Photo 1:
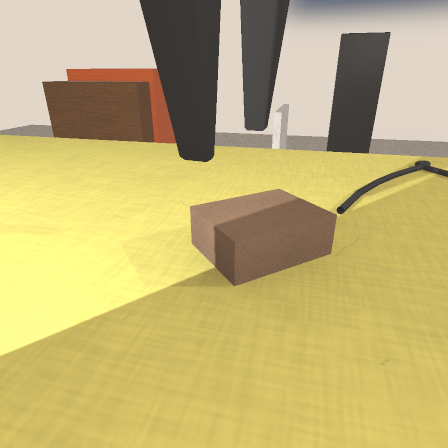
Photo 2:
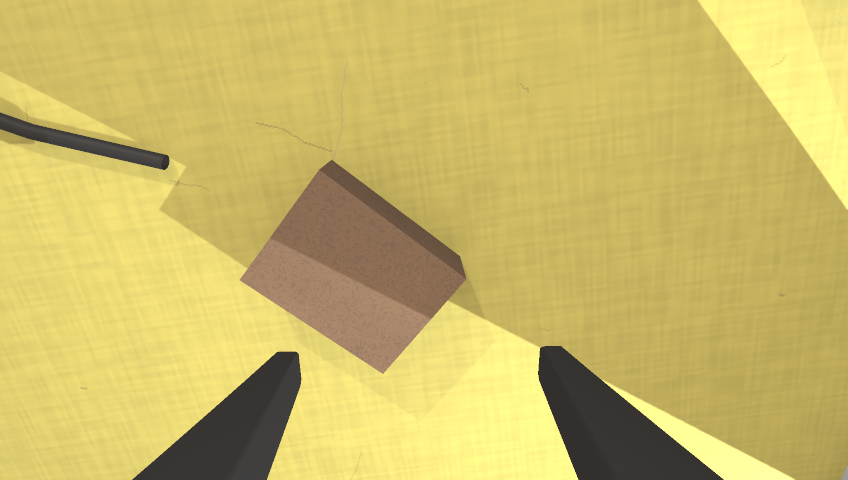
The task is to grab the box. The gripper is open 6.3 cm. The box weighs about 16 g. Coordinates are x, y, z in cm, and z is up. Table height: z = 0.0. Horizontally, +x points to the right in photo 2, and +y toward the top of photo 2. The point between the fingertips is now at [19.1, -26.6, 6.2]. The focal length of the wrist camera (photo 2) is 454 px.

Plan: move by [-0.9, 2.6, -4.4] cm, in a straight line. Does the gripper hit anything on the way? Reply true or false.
true

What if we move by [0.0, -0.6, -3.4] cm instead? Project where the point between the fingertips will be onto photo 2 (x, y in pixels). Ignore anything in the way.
[418, 323]

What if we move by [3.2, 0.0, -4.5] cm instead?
[508, 292]

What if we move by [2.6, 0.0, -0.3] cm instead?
[515, 356]

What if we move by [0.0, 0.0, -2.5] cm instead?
[419, 318]

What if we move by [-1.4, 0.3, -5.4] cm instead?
[380, 276]

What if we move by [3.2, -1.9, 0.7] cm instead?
[542, 438]
